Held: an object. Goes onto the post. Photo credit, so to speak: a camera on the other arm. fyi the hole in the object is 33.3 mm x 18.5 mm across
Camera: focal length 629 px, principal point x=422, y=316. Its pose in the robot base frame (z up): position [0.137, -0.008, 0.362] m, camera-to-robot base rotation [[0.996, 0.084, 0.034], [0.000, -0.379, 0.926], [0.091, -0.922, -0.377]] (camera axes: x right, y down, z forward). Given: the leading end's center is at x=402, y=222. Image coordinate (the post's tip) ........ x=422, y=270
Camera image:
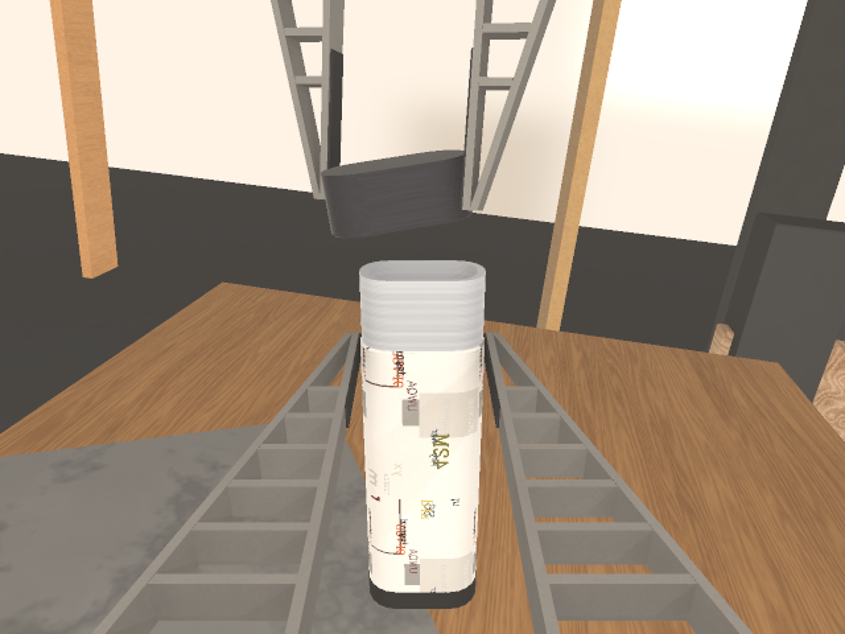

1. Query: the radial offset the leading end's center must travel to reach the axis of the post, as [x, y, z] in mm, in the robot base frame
[5.1, 0.0, 0.5]
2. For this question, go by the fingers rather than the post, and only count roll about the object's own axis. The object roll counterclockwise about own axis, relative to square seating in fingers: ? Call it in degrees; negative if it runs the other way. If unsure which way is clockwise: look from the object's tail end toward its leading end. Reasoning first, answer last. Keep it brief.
Across its leading end, its midline runs from x=331, y=234 to x=470, y=210
Square in the fingers, that would run from x=339, y=225 to x=470, y=218
So it's rolled about 31° counterclockwise
So: 31
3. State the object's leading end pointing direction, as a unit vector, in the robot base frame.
[0.22, -0.02, -0.98]
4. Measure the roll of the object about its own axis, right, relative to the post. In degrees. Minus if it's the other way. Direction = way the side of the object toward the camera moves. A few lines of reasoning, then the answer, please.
Across its leading end, its midline runs from x=331, y=234 to x=470, y=210
Matched to the post, that would run from x=332, y=230 to x=472, y=213
So it's rolled about 11° right
So: 11
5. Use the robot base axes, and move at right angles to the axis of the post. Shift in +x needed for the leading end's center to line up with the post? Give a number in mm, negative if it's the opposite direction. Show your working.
Move right ≈ 5.1 mm, along [1.00, 0.02, 0.09]
Move away from the camera ≈ -0.1 mm, along [-0.02, 1.00, -0.01]
x: 5.1 × 1.0 + -0.1 × -0.02 = 5.1 mm
So: 5.1
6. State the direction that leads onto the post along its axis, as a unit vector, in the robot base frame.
[0.09, -0.01, -1.00]
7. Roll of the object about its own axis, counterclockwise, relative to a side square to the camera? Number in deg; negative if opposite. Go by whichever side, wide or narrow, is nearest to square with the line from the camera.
8
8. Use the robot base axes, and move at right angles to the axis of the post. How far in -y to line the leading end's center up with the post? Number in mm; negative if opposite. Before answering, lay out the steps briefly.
Move right ≈ 5.1 mm, along [1.00, 0.02, 0.09]
Move away from the camera ≈ -0.1 mm, along [-0.02, 1.00, -0.01]
y: 5.1 × 0.02 + -0.1 × 1.0 = 0.0 mm
So: 0.0
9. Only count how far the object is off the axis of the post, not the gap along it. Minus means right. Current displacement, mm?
5.1 mm
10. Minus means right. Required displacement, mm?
-5.1 mm
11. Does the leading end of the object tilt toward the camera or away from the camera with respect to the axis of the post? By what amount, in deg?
Toward, 1°
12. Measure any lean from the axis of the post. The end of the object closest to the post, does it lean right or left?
It leans right.
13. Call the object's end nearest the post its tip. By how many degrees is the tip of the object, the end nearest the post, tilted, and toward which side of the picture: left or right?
7° to the right
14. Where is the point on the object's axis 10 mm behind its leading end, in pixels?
x=396, y=182
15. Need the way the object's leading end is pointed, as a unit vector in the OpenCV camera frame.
[0.13, 0.92, 0.36]
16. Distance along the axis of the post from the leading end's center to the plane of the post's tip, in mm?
12.7 mm
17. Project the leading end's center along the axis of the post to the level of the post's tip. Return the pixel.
x=402, y=270
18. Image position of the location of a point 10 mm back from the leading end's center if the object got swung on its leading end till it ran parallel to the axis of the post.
x=401, y=182
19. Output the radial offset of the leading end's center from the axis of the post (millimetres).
5.1 mm
